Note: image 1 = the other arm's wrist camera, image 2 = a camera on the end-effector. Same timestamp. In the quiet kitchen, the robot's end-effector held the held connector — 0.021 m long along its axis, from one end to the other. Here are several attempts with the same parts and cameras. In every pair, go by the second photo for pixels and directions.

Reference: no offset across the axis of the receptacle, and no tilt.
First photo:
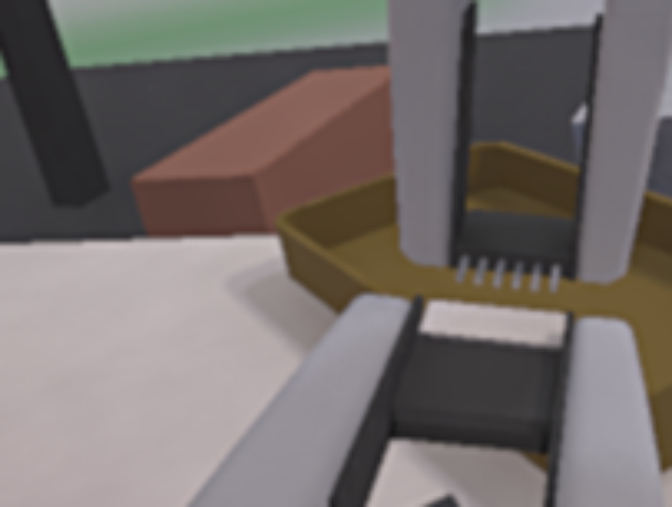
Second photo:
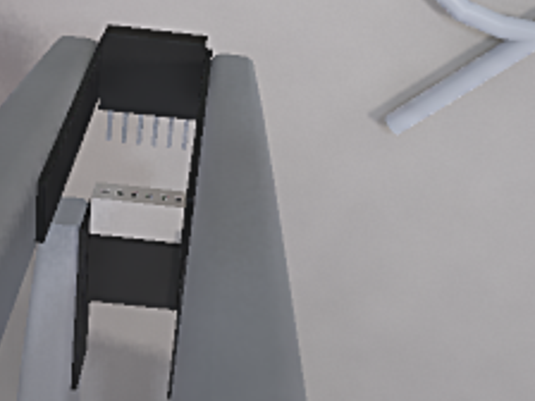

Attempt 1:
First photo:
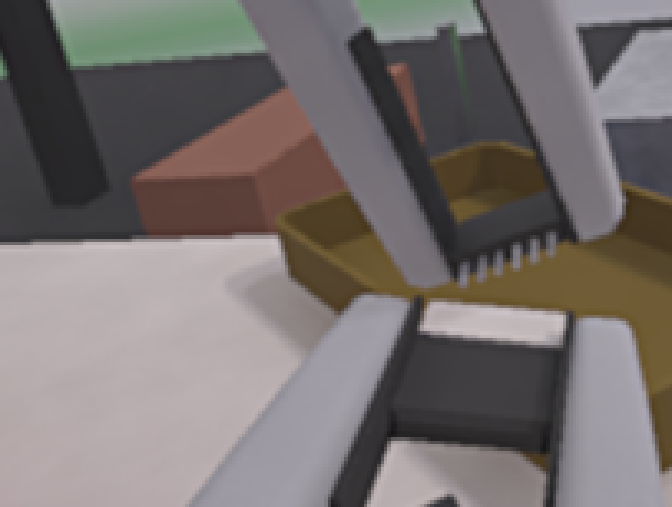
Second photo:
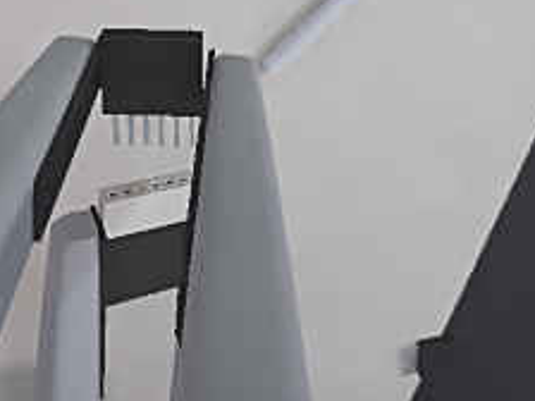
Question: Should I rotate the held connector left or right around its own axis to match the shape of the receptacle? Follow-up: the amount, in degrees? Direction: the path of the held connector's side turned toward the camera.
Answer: Right, 26°

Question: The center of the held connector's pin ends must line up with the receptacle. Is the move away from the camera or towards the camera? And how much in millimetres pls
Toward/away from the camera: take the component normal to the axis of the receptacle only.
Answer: Away, 2.3 mm

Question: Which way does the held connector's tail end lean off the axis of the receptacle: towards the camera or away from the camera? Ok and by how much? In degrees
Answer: Away, 1°
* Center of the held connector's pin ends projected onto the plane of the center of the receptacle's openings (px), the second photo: (151, 194)

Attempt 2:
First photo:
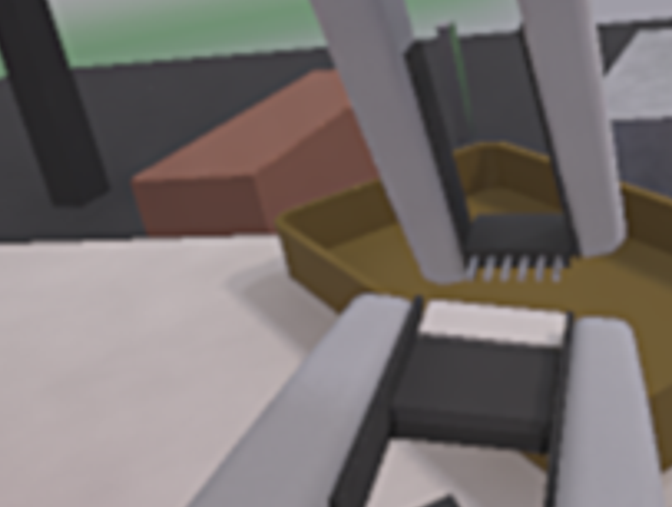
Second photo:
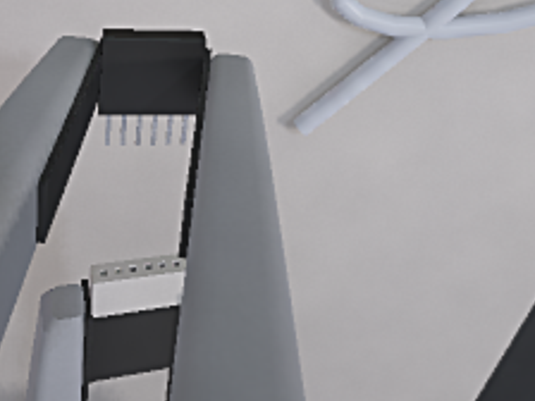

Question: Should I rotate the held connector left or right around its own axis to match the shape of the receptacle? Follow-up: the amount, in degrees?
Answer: Right, 6°

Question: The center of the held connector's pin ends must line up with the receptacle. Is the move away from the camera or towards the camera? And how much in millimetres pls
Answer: Towards, 4.7 mm

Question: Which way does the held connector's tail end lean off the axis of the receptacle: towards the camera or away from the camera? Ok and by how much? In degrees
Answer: 0°
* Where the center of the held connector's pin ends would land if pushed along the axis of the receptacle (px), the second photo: (136, 247)
